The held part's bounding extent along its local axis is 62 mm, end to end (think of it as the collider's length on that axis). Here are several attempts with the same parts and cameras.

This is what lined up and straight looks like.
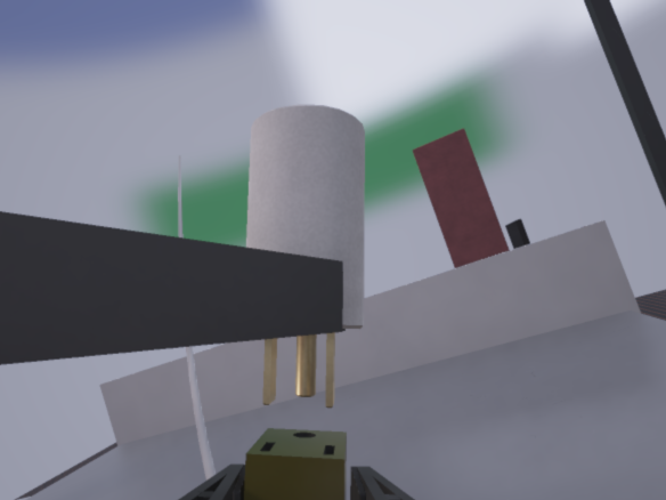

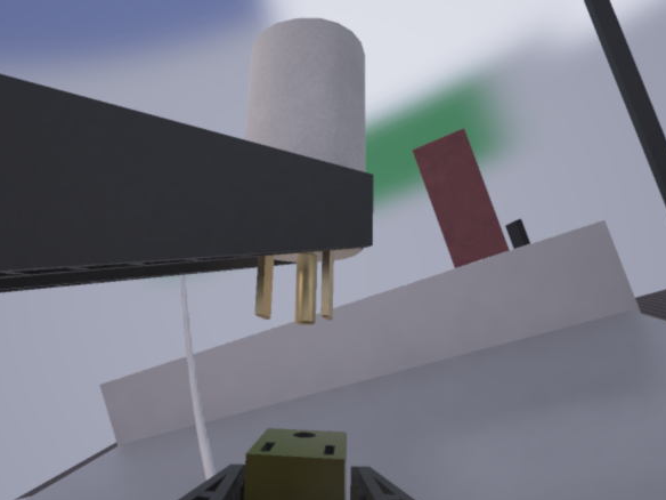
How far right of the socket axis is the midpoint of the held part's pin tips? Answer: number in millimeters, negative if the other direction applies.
-1.0

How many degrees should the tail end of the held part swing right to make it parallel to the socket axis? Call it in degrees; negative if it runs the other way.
-1

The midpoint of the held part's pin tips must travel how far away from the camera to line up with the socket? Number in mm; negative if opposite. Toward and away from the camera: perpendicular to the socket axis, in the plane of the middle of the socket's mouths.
7.9
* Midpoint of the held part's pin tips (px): (299, 321)
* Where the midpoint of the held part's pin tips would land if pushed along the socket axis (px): (296, 452)

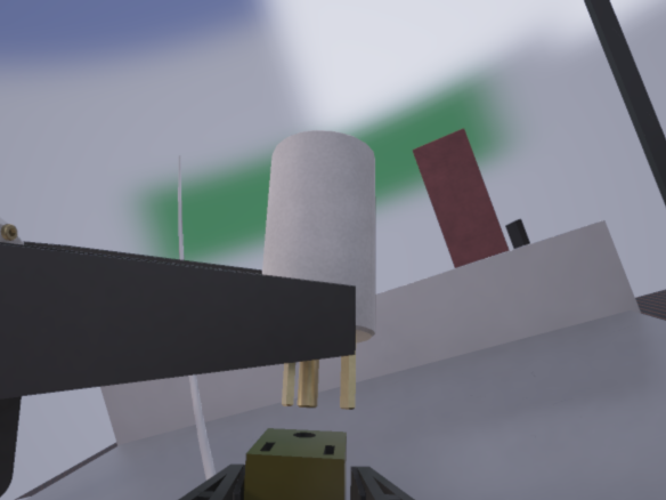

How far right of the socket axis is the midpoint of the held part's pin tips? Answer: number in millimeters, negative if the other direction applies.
2.2

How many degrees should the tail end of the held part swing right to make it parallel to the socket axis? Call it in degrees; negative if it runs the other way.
-1

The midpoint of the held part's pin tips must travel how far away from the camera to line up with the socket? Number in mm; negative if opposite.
0.6
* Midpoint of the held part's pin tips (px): (312, 407)
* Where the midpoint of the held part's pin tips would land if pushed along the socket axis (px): (311, 442)

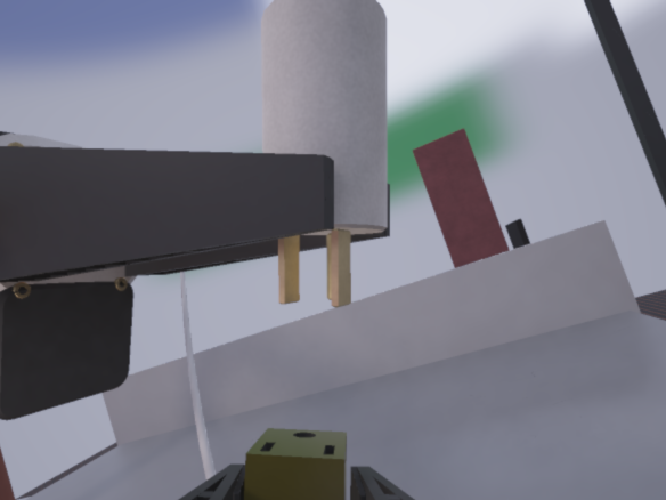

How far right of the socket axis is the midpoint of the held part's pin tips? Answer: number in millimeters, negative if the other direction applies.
4.7

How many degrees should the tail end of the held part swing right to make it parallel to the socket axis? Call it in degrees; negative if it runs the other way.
1

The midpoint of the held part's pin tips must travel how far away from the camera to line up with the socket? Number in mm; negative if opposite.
0.3
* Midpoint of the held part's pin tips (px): (325, 302)
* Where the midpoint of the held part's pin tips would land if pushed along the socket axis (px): (323, 442)

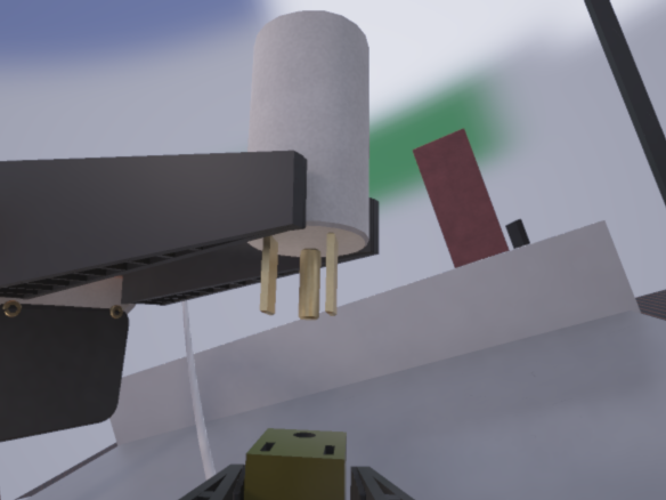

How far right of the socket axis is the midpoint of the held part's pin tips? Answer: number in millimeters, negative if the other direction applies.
-0.1

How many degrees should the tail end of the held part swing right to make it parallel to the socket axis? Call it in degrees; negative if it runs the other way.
-1

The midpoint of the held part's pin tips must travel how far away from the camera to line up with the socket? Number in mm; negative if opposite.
7.4
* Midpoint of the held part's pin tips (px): (303, 316)
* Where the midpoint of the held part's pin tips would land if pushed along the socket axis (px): (300, 451)

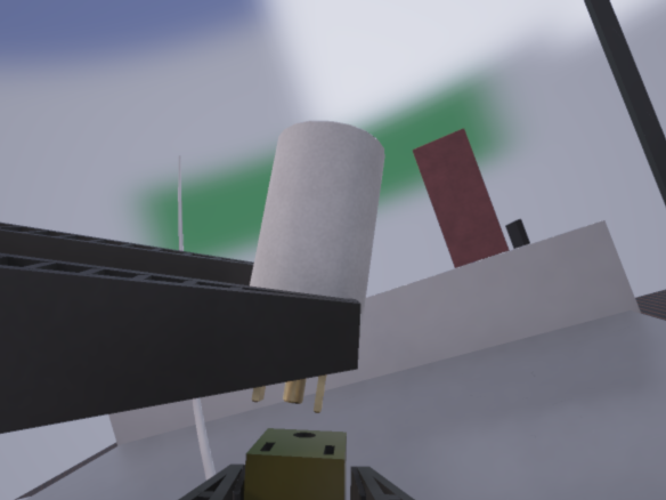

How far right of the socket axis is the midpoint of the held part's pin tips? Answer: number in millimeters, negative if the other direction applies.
-2.8

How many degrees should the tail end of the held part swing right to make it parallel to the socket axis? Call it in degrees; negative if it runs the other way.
-8

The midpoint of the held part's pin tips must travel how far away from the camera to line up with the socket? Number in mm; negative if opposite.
-0.2
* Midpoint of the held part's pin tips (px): (289, 404)
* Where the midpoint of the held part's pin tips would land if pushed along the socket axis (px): (288, 441)

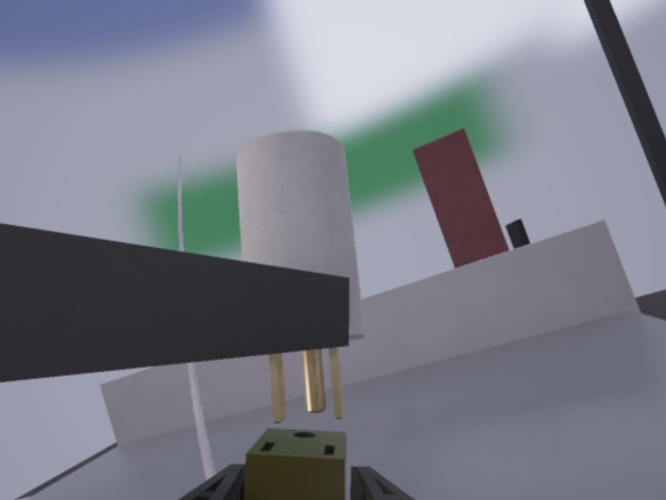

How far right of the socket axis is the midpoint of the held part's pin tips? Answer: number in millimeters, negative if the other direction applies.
2.5

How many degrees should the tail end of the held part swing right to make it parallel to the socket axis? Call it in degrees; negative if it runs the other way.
6

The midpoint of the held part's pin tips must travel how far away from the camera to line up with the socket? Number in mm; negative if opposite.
-1.4
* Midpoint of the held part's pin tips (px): (313, 415)
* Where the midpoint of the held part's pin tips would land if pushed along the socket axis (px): (312, 440)

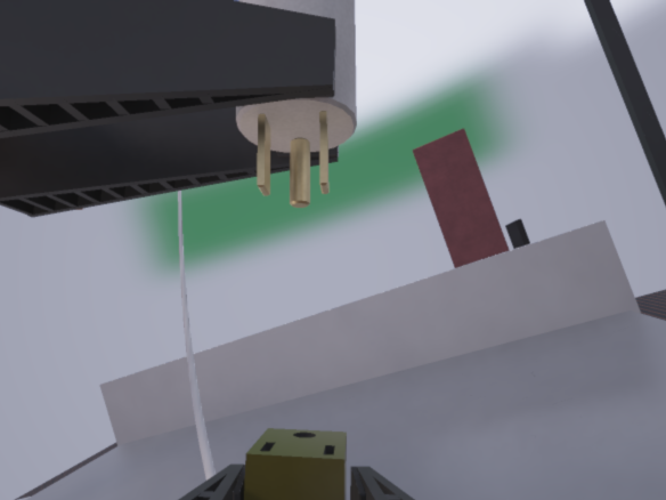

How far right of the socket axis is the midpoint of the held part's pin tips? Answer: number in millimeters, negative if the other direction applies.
-2.3

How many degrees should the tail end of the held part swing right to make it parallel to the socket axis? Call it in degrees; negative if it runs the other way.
1

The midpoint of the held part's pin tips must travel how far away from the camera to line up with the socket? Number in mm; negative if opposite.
5.5
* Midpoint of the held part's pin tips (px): (296, 198)
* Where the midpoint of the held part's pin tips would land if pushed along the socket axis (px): (290, 448)
